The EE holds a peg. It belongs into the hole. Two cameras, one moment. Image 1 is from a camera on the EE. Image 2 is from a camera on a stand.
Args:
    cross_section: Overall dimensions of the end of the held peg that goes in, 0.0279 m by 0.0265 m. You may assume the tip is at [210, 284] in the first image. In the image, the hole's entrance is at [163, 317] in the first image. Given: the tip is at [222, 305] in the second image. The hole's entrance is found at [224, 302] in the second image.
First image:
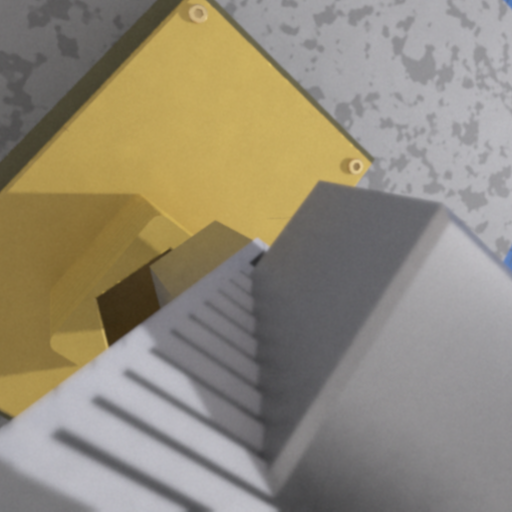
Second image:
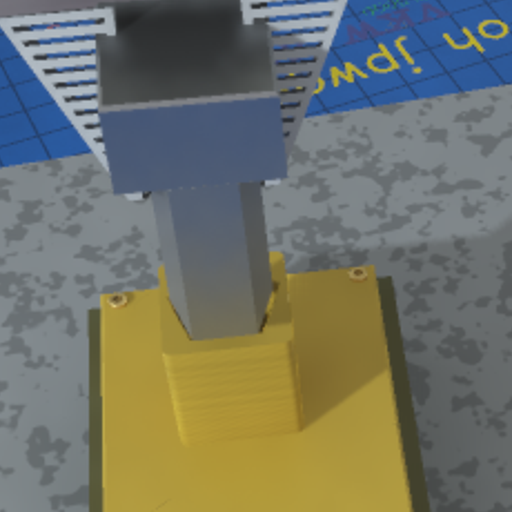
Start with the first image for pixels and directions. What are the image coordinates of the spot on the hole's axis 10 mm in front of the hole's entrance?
[171, 331]
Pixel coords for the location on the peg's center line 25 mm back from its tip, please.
[245, 316]
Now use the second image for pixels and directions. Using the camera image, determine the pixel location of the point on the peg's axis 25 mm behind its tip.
[212, 239]
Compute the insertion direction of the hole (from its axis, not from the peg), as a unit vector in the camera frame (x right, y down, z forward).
[-0.01, 0.67, 0.74]
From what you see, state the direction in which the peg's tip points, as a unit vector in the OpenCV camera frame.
[-0.03, 0.65, 0.76]
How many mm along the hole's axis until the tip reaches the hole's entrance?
11 mm
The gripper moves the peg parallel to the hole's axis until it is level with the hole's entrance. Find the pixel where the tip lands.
[227, 335]
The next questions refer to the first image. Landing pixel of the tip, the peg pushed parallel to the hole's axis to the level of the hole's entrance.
[199, 271]
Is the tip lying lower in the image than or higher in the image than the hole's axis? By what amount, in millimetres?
10 mm higher
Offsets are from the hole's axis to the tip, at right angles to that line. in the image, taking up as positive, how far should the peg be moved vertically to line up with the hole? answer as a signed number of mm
-10 mm
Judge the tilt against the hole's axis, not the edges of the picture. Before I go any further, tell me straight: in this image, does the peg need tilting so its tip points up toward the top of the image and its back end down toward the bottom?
Yes
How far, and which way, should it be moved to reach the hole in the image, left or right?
9 mm left
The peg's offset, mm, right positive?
9 mm
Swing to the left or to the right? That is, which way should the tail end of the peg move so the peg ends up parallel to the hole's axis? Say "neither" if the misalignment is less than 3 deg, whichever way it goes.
neither
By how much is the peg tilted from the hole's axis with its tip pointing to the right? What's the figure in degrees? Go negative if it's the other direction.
0
